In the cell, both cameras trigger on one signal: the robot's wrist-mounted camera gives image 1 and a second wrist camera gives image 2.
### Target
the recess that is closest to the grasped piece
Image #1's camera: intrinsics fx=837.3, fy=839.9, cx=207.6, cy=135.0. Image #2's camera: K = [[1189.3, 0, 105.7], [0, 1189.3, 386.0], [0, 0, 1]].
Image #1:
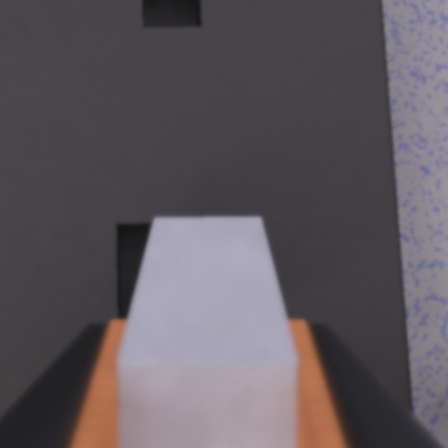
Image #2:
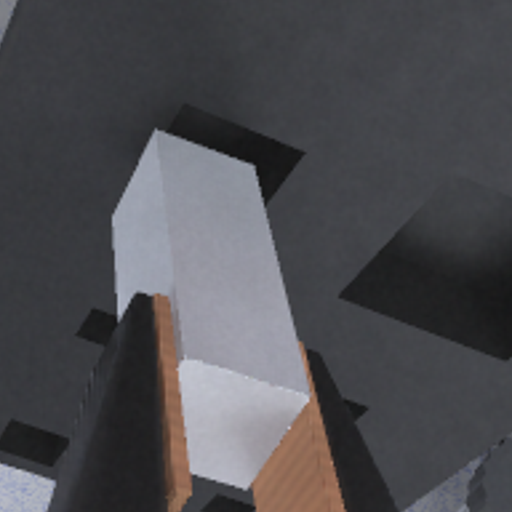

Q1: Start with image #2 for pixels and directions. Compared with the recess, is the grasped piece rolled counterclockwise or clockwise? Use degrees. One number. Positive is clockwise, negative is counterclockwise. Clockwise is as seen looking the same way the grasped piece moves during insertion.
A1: 1

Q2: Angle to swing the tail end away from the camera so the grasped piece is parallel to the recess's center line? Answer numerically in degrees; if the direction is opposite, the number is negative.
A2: 16

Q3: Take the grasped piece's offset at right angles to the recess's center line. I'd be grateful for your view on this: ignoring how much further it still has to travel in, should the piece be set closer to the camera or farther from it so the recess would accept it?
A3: closer

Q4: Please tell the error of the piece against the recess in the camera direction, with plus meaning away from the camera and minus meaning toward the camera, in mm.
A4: +0.8 mm

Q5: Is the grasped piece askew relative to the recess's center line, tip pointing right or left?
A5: left

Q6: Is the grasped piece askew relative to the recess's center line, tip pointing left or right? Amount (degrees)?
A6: left, 10 deg

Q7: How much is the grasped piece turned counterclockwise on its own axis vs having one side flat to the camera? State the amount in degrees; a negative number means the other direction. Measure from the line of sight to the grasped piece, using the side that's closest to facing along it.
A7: -32

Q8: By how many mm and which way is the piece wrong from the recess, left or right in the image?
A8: 4.7 mm left

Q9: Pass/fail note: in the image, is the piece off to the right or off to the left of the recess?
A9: Off to the left

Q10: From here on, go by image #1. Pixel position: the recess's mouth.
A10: [180, 284]

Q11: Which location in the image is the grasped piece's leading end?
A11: [208, 268]

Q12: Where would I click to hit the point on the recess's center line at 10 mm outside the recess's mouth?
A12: [182, 284]

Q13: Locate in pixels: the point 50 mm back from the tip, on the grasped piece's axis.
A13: [208, 430]

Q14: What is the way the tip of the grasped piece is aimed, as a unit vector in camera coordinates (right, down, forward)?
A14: [0.00, -0.15, 0.99]

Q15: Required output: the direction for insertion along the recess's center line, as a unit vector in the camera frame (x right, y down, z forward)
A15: [-0.06, 0.18, 0.98]

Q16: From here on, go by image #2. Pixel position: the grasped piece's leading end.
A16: [182, 191]

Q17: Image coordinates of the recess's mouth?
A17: [217, 170]

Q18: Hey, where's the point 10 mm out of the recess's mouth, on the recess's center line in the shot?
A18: [209, 218]

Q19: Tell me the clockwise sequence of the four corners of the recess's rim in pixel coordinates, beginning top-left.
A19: [184, 102], [306, 152], [246, 231], [133, 187]

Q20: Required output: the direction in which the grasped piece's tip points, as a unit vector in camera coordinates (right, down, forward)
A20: [-0.03, -0.64, 0.77]

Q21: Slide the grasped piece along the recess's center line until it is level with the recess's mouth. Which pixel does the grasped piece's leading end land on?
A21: [185, 169]

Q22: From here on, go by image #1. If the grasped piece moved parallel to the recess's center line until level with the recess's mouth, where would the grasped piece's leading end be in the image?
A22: [206, 269]
